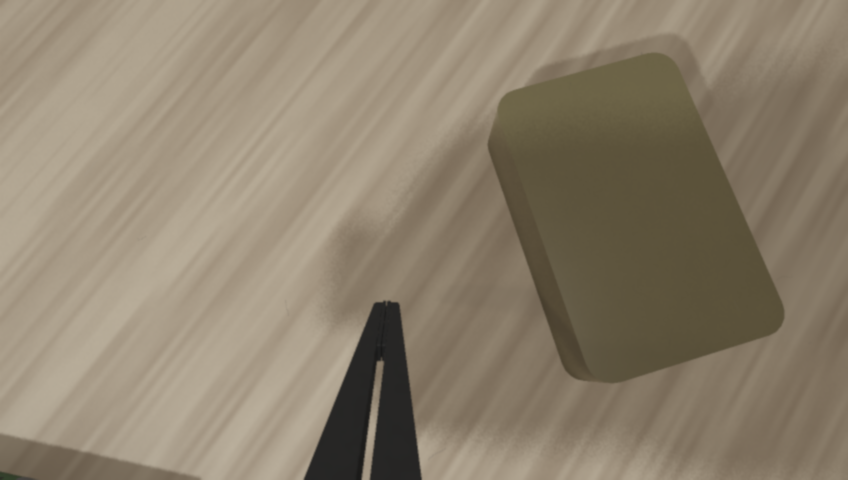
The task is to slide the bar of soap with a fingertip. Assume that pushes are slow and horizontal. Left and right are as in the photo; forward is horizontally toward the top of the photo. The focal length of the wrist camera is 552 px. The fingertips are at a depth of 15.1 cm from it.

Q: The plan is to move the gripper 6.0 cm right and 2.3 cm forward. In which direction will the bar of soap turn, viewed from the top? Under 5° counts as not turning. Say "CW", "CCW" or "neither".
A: neither
